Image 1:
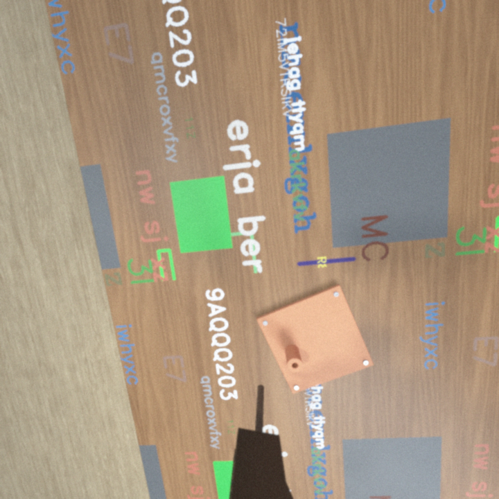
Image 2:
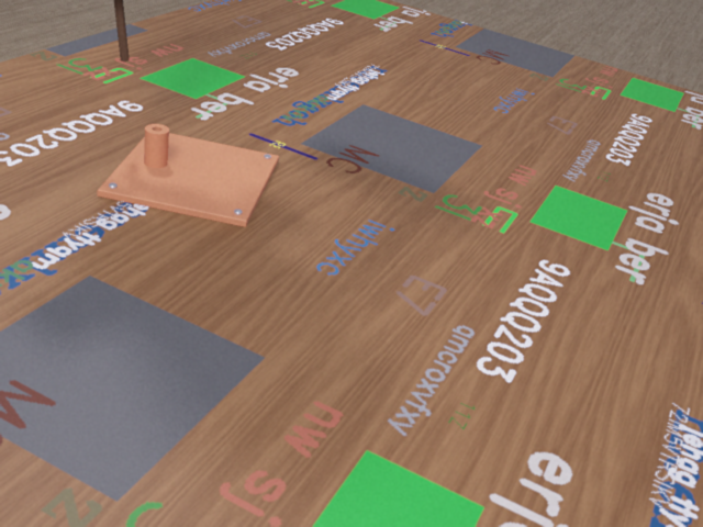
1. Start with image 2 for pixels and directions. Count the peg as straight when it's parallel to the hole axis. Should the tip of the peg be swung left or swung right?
It should be swung left.

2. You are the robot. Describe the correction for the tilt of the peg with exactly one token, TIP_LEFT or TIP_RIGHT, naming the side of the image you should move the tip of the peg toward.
TIP_LEFT

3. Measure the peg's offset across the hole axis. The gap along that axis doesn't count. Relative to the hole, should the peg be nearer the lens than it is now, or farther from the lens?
Nearer

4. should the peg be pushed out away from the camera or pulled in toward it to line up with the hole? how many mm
pulled in toward the camera, 20 mm

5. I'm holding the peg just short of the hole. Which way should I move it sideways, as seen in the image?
Right.

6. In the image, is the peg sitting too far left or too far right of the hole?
Left

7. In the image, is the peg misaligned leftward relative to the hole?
Yes

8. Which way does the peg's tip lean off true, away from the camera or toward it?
Away

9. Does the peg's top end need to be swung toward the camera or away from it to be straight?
The top end needs to be swung away from the camera.

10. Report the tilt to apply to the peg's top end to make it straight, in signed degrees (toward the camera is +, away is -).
-4°
